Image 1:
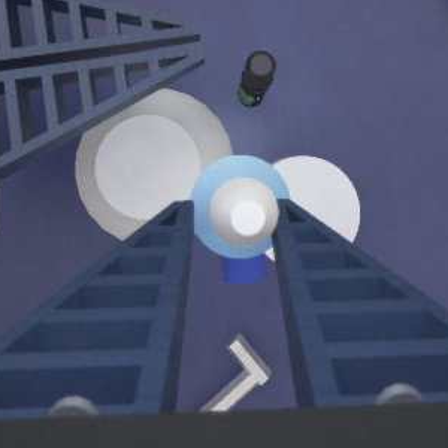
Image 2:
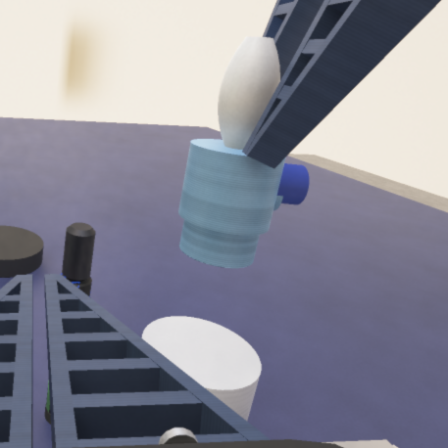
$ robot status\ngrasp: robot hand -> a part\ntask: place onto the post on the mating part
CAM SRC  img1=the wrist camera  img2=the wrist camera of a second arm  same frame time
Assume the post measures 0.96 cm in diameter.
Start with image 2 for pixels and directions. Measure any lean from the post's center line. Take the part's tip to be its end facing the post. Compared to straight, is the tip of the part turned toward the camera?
Yes

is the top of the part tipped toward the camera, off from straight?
no

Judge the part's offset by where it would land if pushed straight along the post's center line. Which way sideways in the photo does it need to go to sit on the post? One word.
left

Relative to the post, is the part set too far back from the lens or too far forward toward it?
Too far forward toward the lens, 4 mm.

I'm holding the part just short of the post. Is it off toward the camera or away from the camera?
It's off toward the camera.
